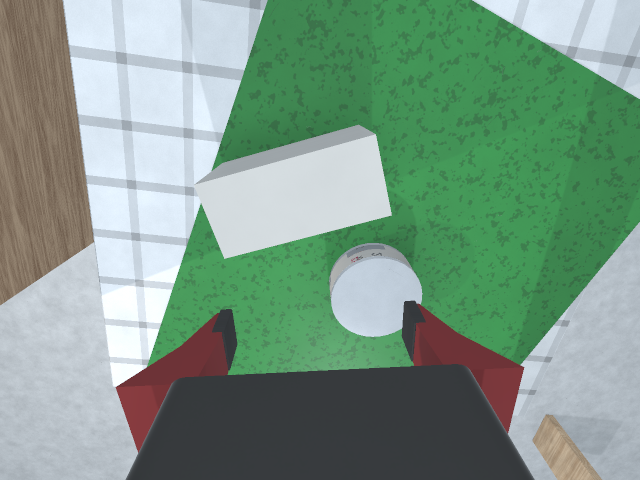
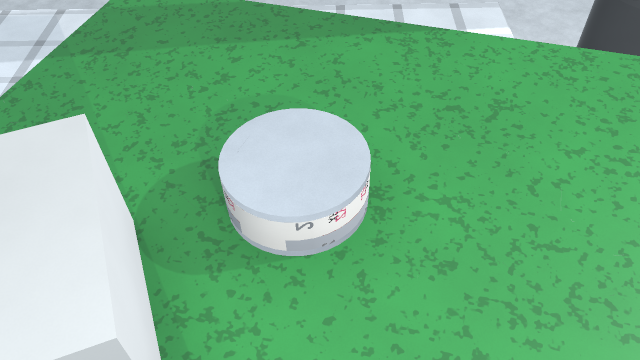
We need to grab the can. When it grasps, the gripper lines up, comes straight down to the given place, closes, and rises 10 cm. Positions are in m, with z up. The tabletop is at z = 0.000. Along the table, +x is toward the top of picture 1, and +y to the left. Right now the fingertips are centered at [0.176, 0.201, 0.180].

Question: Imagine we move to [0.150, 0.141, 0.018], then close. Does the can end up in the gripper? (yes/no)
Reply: no
